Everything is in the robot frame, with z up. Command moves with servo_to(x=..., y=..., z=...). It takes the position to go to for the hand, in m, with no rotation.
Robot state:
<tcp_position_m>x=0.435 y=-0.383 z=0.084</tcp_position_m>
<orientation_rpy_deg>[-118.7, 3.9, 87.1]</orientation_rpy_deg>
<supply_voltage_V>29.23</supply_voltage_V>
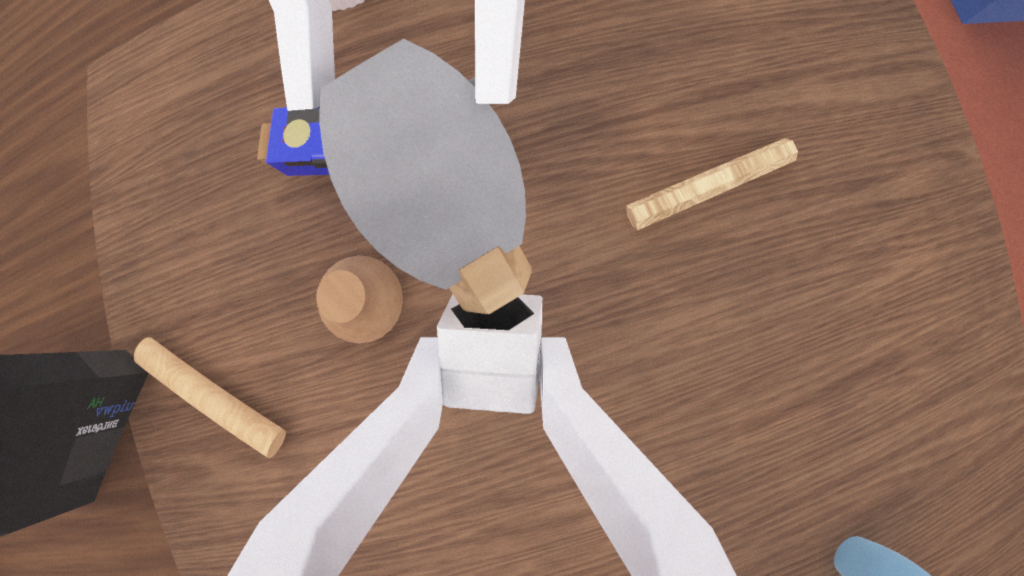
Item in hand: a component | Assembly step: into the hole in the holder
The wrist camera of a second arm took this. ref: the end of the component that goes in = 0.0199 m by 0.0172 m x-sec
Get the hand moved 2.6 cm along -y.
servo_to(x=0.435, y=-0.409, z=0.084)
